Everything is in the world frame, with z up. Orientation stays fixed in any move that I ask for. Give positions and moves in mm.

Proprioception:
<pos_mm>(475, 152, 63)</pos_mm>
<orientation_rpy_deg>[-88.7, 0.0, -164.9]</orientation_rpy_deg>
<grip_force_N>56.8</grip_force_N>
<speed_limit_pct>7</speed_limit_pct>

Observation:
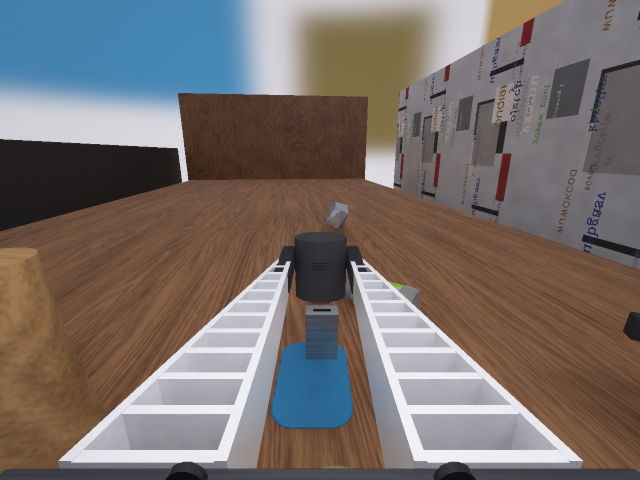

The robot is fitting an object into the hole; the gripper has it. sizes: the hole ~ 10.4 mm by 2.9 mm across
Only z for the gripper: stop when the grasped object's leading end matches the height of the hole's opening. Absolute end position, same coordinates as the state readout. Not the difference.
(475, 152, 56)
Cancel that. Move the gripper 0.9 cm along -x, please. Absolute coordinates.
(466, 152, 63)
